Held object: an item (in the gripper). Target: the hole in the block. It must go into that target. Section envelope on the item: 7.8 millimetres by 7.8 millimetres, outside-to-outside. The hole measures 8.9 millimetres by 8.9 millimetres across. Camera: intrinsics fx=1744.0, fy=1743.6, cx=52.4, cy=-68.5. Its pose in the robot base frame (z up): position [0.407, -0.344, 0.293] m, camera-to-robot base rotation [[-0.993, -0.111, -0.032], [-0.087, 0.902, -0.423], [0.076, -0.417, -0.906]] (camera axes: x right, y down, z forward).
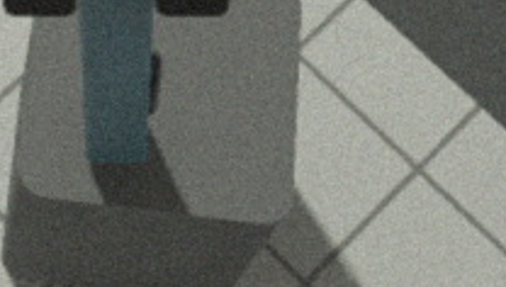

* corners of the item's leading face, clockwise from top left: [85, 105], [146, 105], [146, 163], [85, 163]
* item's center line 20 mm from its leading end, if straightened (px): [134, 81]
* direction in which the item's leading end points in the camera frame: [0.03, 0.44, 0.90]
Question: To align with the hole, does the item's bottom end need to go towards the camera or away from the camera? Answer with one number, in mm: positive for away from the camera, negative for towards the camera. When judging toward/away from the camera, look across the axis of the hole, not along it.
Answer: +8
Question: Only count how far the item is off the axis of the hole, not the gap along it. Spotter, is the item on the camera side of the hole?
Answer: Yes
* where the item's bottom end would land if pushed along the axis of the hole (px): [114, 139]
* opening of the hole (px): [127, 80]
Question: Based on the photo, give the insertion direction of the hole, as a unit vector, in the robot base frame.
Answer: [0.00, 0.00, -1.00]
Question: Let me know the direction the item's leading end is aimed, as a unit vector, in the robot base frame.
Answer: [-0.11, 0.01, -0.99]
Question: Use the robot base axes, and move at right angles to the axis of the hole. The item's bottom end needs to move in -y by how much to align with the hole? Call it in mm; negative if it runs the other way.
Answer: +8
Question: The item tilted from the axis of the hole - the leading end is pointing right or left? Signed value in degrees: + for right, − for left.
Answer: +6
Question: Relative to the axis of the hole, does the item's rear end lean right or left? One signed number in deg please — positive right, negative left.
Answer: -6
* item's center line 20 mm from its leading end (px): [115, 77]
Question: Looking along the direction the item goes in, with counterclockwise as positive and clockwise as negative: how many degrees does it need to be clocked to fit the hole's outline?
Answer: -5°
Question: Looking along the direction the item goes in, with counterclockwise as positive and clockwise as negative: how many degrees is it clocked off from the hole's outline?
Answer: 5°
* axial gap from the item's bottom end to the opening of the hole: 2 mm
